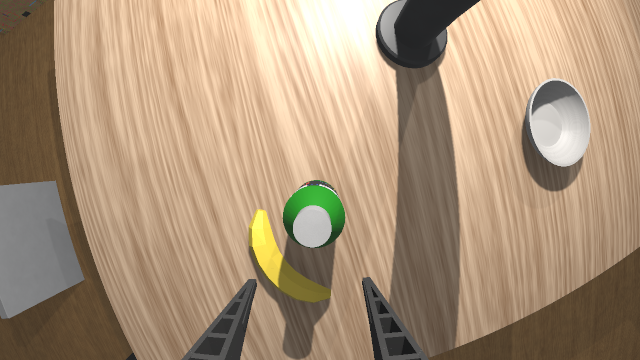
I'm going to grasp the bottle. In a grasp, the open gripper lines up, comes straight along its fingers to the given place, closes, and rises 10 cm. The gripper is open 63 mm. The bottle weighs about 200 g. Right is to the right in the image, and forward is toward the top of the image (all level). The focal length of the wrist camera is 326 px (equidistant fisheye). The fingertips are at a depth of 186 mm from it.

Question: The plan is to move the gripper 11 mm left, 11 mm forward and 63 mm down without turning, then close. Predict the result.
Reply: A finger catches its edge, and pushes it aside.

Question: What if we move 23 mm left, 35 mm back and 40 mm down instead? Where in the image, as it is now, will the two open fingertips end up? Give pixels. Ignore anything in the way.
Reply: (239, 305) and (323, 306)

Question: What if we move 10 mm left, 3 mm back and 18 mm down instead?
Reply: (247, 276) and (343, 276)

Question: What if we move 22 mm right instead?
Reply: (292, 283) and (398, 279)
